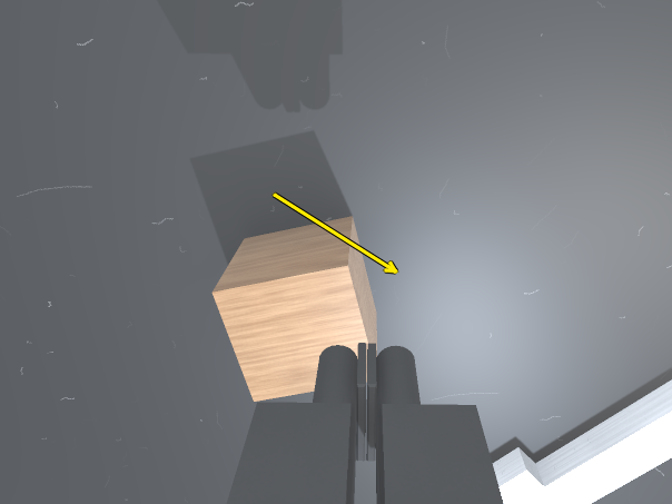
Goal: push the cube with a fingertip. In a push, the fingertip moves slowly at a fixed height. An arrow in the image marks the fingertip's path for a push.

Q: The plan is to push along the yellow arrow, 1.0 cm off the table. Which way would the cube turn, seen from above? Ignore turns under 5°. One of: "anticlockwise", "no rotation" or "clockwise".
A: clockwise
